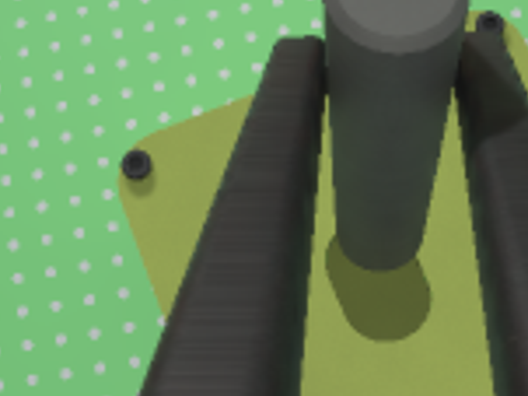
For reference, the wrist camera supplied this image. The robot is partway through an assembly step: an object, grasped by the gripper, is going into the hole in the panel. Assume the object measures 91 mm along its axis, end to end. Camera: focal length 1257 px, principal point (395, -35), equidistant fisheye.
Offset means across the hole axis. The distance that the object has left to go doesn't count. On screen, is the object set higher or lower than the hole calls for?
higher

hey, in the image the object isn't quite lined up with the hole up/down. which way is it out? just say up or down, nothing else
up

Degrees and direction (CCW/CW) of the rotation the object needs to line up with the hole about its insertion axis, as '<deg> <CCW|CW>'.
22 CCW
